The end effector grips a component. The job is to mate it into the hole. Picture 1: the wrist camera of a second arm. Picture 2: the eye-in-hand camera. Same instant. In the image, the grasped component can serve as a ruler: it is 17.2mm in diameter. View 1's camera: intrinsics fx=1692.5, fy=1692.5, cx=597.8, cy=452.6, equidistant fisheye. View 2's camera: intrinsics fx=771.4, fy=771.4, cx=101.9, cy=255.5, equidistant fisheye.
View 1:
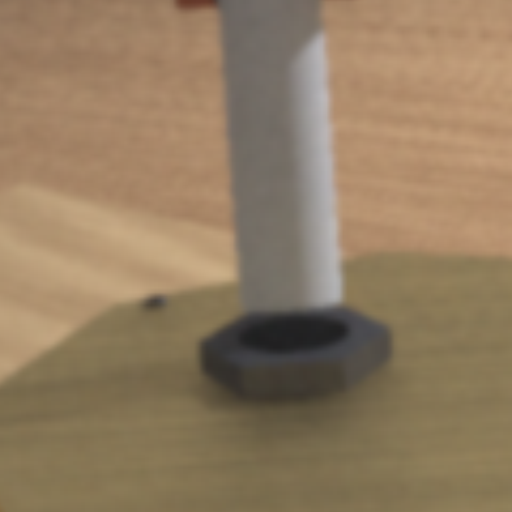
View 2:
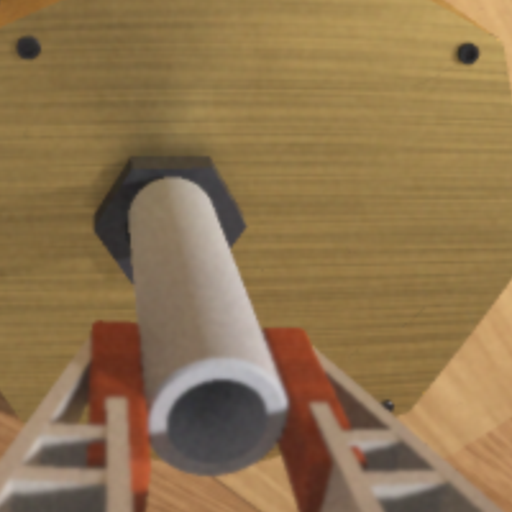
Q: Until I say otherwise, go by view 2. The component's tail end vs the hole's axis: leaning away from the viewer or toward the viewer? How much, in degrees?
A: 11° toward
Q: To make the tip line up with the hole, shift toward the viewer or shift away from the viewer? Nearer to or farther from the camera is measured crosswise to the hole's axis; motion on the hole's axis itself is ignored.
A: Away
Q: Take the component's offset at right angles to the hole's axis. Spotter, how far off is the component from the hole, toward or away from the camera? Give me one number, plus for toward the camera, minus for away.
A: +4.6 mm
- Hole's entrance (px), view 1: (294, 333)
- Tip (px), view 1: (291, 304)
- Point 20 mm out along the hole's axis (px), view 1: (284, 217)
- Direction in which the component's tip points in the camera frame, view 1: [0.05, 0.97, 0.22]
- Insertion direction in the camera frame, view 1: [0.02, 0.92, 0.40]
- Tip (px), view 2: (171, 218)
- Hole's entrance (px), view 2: (170, 228)
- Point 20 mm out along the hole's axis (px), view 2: (179, 284)
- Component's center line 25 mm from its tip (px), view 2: (182, 267)
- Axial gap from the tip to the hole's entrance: 3.7 mm
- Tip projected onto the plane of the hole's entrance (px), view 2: (170, 209)
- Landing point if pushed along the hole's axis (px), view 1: (293, 325)
